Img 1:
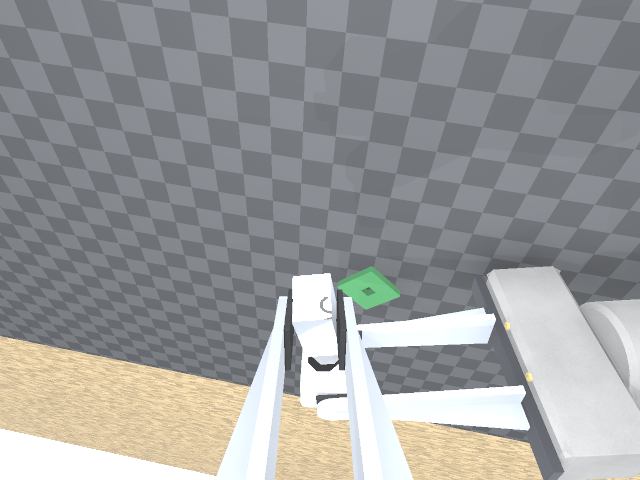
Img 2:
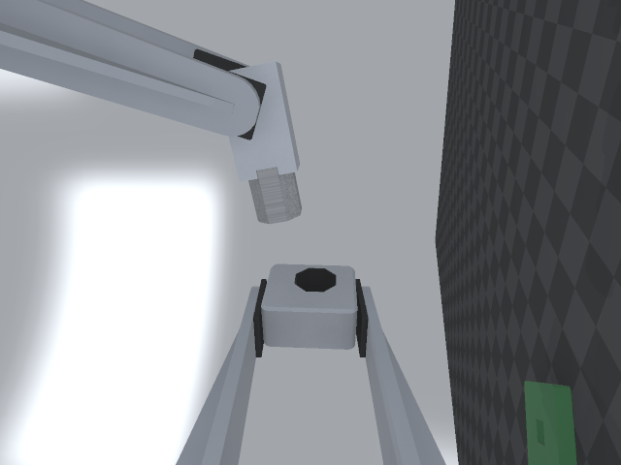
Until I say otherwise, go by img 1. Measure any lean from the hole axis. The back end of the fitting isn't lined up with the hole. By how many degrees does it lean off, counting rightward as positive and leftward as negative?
-8°
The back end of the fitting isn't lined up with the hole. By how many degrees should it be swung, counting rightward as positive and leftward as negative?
+8°
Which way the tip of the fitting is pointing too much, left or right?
It points too much to the right.
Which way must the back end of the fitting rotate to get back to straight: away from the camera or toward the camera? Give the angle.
Away from the camera, 11°
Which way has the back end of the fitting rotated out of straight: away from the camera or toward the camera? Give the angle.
Toward the camera, 11°
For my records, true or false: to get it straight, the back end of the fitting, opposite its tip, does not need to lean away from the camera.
False
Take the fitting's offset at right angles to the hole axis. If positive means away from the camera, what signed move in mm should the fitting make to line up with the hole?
+13.8 mm
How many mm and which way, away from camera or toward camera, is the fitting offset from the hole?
13.8 mm toward the camera.
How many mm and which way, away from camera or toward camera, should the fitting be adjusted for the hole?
13.8 mm away from the camera.
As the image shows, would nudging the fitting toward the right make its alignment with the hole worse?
Yes
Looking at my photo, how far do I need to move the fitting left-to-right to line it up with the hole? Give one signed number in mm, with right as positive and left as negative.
-2.1 mm
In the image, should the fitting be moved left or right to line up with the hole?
Left
